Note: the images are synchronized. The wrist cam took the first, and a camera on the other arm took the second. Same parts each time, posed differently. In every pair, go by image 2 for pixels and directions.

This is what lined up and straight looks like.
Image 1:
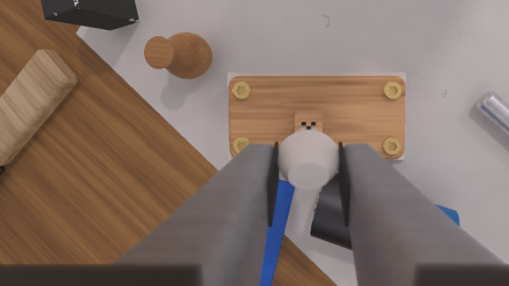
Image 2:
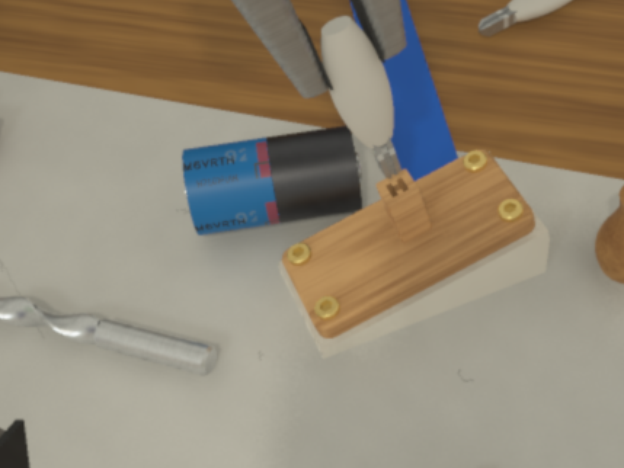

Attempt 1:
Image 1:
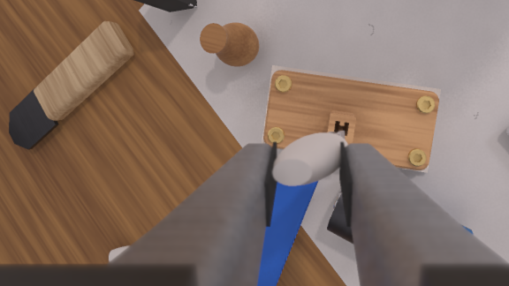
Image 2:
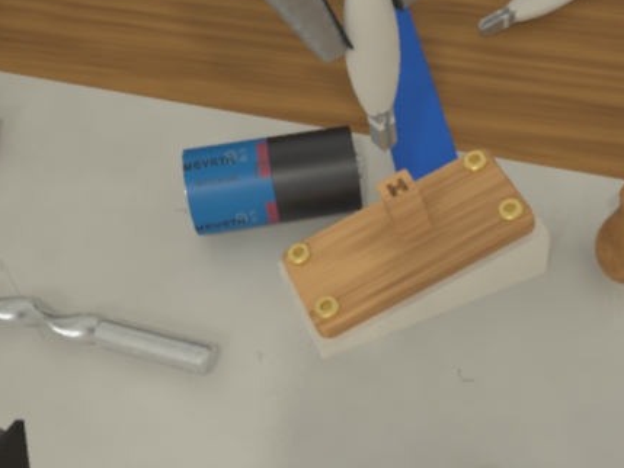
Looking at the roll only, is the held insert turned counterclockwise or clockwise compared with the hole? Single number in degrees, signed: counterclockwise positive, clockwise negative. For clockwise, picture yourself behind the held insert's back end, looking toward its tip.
+14

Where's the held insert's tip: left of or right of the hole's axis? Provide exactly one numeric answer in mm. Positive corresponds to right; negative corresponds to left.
+0.6

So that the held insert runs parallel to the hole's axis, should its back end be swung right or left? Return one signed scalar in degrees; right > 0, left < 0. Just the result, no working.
-9

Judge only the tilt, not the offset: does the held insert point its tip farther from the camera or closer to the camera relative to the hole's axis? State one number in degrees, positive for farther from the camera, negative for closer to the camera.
-1
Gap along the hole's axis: 14.6 mm
